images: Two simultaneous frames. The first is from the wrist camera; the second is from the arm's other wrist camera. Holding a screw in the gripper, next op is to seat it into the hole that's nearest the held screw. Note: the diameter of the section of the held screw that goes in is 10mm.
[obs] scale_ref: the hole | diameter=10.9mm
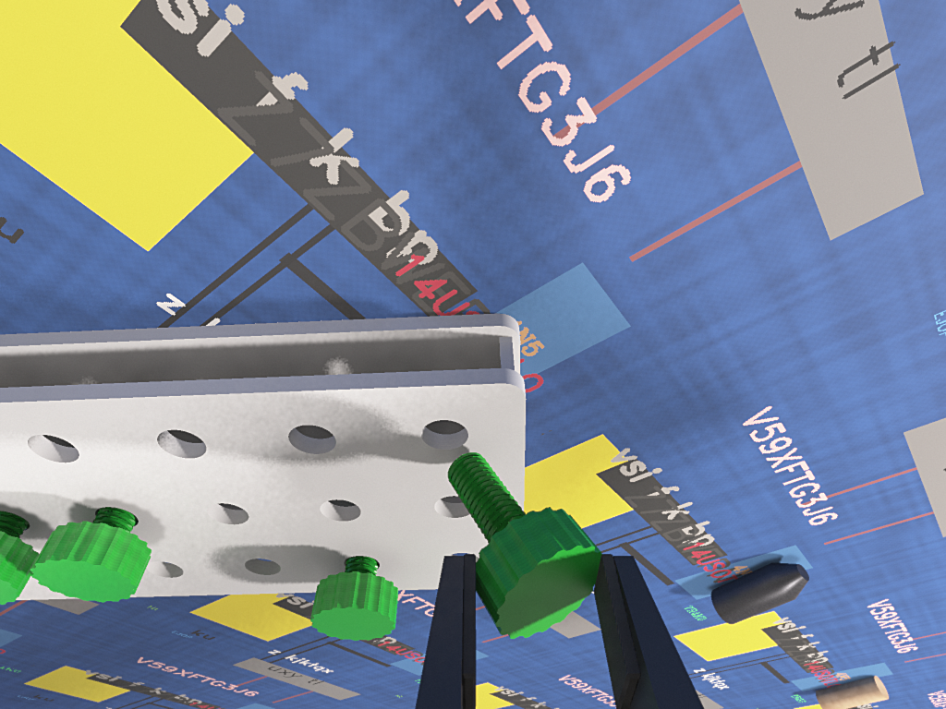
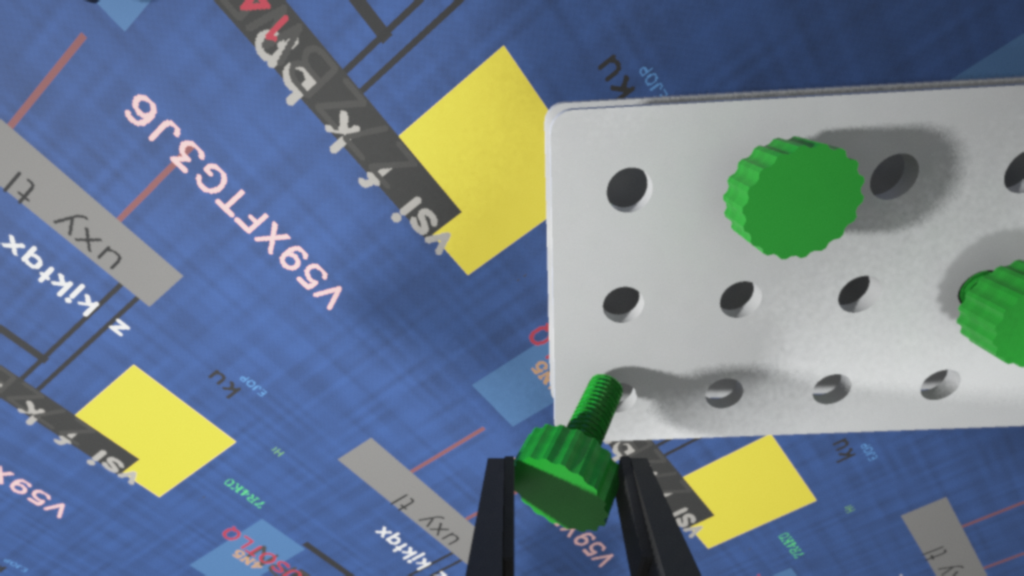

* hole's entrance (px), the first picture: (444, 435)
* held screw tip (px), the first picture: (465, 467)
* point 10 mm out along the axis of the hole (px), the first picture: (443, 471)
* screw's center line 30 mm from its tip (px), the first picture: (533, 566)
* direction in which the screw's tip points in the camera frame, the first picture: [-0.45, -0.49, 0.74]
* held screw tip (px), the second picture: (606, 386)
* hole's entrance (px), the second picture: (618, 397)
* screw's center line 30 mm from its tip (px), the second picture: (567, 472)
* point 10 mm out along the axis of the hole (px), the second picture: (625, 421)
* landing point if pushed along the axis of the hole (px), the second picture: (604, 377)
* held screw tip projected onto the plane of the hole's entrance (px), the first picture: (465, 453)
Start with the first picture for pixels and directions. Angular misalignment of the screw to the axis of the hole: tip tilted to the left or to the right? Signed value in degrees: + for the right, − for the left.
-26
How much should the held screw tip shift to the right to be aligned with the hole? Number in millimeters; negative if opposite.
-5.0
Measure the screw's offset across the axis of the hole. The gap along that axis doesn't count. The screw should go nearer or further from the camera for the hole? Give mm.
Nearer, 7.0 mm.
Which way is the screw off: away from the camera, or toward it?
away
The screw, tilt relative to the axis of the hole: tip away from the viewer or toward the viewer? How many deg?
away, 11°
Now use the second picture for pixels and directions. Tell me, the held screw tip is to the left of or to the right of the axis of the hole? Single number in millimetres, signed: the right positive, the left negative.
-2.3
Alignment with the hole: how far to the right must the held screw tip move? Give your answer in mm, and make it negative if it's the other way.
+2.3
